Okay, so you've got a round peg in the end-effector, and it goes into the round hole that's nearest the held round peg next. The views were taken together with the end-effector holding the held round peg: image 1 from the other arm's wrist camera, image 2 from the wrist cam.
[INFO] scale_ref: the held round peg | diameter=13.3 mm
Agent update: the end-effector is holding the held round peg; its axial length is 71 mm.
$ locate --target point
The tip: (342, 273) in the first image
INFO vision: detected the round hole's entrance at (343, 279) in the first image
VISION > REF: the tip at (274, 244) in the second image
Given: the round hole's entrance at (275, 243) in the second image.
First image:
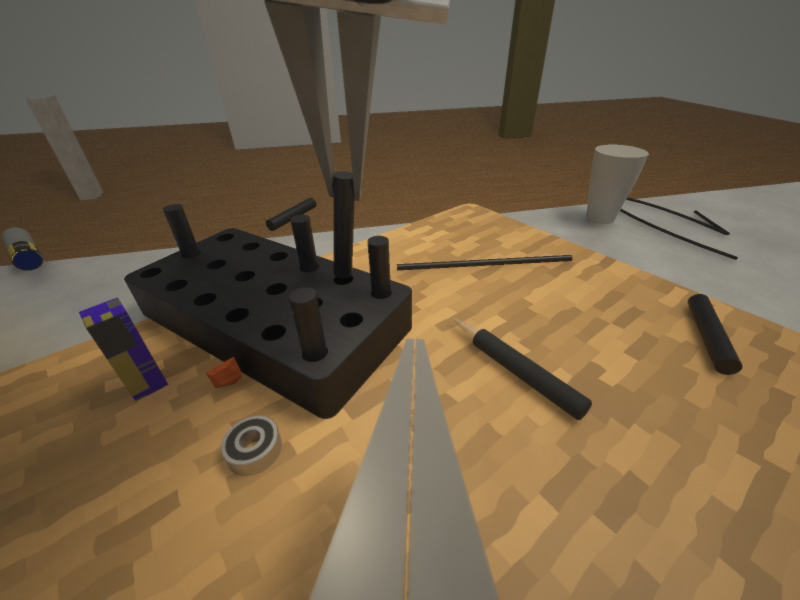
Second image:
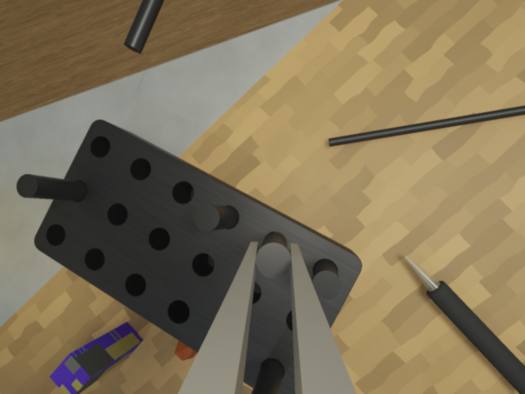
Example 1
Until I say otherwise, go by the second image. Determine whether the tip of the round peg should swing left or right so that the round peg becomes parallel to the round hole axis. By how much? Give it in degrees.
7.3° right

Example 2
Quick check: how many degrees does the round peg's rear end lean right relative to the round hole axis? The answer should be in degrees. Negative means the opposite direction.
7.3

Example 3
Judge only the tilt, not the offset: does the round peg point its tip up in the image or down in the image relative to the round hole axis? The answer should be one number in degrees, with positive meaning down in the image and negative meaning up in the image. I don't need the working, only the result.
-0.2
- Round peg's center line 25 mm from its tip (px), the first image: (343, 242)
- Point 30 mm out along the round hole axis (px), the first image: (338, 242)
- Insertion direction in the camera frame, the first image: [0.02, 0.82, 0.58]
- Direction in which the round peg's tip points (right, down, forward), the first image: [-0.11, 0.81, 0.58]
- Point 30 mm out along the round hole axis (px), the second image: (267, 248)
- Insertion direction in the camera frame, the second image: [0.16, 0.05, 0.98]
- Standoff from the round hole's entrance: 5.4 mm
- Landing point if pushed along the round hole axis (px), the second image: (275, 243)
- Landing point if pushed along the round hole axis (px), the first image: (343, 279)
